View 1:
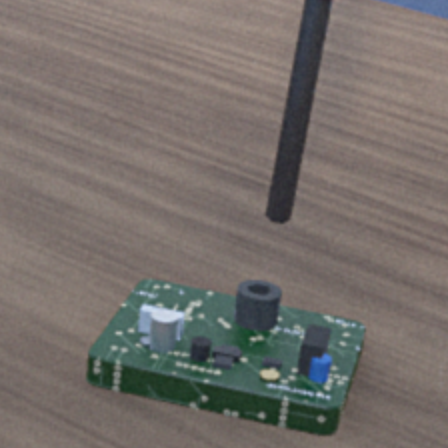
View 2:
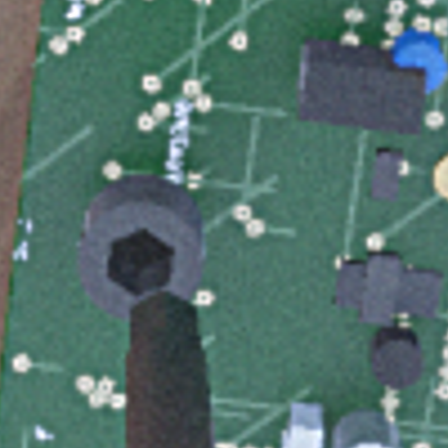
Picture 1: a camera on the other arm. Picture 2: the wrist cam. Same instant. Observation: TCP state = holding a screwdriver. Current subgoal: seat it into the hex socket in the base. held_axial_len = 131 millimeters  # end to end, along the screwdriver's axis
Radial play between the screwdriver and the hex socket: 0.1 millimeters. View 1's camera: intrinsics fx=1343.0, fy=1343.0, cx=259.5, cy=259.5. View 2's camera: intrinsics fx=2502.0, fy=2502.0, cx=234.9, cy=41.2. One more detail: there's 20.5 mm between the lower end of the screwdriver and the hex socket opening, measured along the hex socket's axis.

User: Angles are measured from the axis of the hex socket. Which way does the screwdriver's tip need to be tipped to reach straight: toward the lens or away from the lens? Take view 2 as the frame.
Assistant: Toward the lens, by 2.8°.
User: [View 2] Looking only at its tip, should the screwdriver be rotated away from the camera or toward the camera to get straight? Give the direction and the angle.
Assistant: Toward the camera, 2.8°
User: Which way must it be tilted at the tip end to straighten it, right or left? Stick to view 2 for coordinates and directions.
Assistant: right
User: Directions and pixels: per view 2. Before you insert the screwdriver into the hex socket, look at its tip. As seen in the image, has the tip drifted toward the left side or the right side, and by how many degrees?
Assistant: The left side, 2.6 degrees
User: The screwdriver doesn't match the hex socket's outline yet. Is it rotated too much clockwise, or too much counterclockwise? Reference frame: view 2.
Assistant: It's rotated too much counterclockwise.
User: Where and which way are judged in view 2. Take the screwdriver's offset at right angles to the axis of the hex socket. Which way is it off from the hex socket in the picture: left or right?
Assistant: Right
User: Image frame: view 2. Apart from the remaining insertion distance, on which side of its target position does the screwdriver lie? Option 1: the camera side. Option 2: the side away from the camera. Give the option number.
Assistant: 1
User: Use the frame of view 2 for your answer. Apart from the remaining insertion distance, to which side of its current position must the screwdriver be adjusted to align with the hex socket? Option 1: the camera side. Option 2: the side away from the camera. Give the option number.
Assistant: 2
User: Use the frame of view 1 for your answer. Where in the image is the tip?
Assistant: (277, 218)
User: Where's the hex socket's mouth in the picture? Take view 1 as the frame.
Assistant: (259, 289)
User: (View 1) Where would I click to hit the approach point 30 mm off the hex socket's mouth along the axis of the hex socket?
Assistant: (274, 177)
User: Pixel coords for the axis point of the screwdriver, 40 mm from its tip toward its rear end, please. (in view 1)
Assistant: (307, 61)
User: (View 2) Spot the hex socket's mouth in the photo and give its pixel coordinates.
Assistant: (140, 263)
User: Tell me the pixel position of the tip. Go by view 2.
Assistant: (163, 324)
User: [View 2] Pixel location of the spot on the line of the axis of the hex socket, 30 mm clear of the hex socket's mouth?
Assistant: (125, 392)
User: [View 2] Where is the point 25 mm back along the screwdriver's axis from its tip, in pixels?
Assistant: (170, 435)
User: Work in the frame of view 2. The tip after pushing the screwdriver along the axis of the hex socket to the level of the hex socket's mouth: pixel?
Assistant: (169, 241)
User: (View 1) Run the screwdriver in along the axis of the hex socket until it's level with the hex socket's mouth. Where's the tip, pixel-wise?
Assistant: (267, 295)
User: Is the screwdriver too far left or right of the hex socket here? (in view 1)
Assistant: right
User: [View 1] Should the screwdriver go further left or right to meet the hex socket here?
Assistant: left
